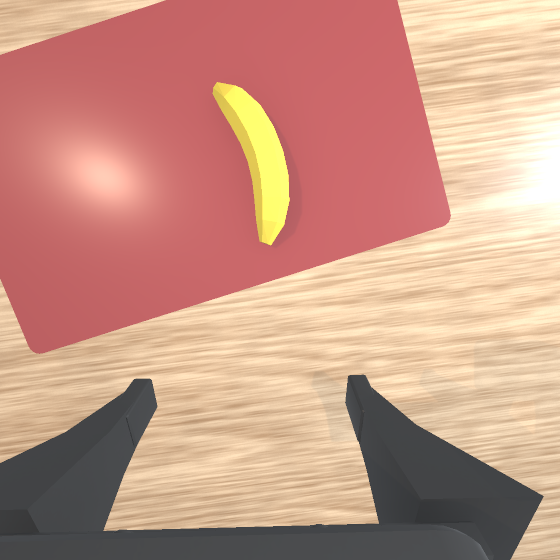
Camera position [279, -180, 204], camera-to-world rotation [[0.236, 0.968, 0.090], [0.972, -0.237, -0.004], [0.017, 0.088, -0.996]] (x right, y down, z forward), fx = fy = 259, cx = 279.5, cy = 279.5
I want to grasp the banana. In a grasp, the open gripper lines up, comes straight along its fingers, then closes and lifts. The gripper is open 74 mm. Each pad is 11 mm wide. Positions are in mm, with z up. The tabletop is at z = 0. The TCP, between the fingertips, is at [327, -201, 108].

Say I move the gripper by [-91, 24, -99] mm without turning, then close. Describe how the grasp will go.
It's held firmly, and lifts cleanly.

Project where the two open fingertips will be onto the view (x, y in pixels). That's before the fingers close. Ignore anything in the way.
[214, 199] and [315, 198]

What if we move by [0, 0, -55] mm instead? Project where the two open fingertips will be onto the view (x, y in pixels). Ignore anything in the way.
[197, 344] and [321, 342]
